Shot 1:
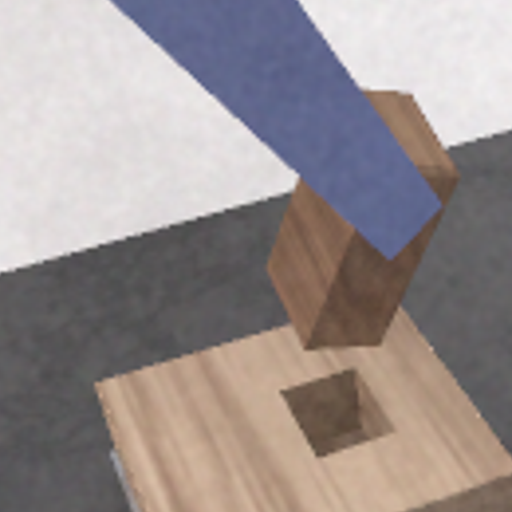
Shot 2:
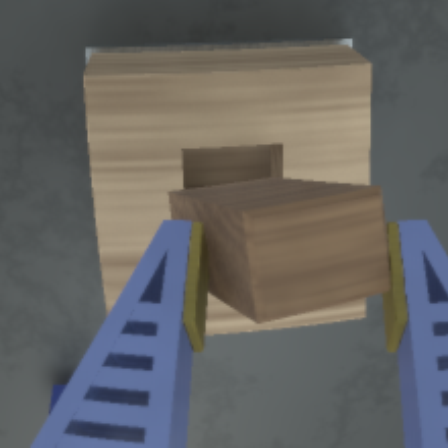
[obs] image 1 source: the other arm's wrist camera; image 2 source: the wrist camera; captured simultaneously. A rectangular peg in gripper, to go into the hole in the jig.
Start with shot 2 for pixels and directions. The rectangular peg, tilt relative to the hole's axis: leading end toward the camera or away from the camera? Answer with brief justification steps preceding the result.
Leading end at (225, 224)
30 mm back along its center line: (277, 240)
If it were straight, that would be at (243, 295)
The difference has a component of 37.8 px toward the camera
At about 4.61 px/mm, that's 37.8 / 4.61 = 8.2 mm
Its back end leans asin(8.2 / 30) = 16° that way, so its leading end points away from the camera
Answer: away

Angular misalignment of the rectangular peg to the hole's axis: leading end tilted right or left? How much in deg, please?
left, 17°

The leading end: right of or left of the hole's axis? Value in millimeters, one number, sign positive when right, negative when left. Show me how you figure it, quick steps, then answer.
Leading end at (225, 224), hole at (233, 181)
Gap along the axis ≈ 25.4 mm
Pushed straight in, it lands at (214, 179)
Its miss has a component of 17.6 px left
Scale that way ≈ 3.96 px/mm
Offset = 17.6 / 3.96 = 4.4 mm
Answer: -4.4

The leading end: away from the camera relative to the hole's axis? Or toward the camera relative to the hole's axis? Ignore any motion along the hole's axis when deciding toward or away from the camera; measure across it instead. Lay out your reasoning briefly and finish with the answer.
Shot 2: leading end at (225, 224), hole at (233, 181)
Shot 1: leading end at (321, 310), hole at (337, 411)
Let g be the gap along the axis, d the offset away from shot 2's camera, and s the offset to the right in shot 2
s ≈ -4.5 mm
In shot 2 it looks 8.7 mm out along the axis: 0.41 g + 0.91 d + 0.03 s = 8.7
In shot 1 it looks 22.1 mm out along the axis: 0.75 g - 0.31 d - 0.59 s = 22.1
Solving: g = 25.2 mm, d = -1.7 mm
Answer: toward
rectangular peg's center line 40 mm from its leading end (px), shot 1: (381, 165)
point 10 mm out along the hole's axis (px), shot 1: (332, 378)
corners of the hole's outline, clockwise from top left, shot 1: (279, 391), (355, 367), (397, 431), (317, 458)
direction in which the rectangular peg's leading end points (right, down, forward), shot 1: [-0.37, 0.60, 0.71]
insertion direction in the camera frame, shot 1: [0.02, 0.70, 0.71]
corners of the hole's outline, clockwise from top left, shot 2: (181, 148), (282, 143), (283, 211), (185, 217)
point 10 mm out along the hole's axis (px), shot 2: (238, 197)
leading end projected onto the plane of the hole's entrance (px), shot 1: (332, 398)

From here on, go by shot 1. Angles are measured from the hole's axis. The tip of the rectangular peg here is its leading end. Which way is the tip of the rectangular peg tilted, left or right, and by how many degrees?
Left, 22 degrees
